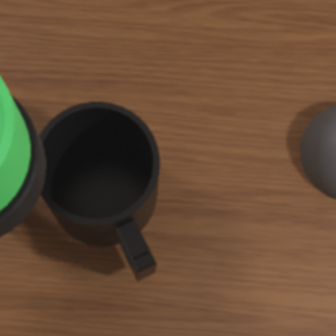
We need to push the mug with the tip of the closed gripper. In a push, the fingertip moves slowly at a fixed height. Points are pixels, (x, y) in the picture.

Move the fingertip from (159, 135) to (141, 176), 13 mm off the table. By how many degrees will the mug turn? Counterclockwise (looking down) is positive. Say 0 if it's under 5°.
-17
